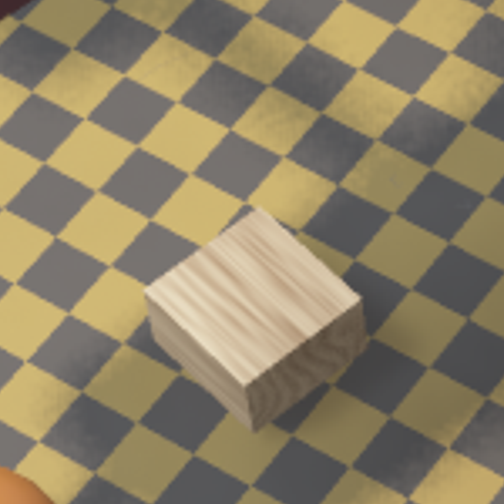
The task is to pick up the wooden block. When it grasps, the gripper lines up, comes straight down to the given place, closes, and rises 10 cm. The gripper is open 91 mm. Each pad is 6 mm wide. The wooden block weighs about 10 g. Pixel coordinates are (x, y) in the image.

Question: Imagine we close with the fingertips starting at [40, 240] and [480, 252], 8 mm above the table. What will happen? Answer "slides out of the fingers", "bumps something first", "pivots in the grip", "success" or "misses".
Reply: slides out of the fingers
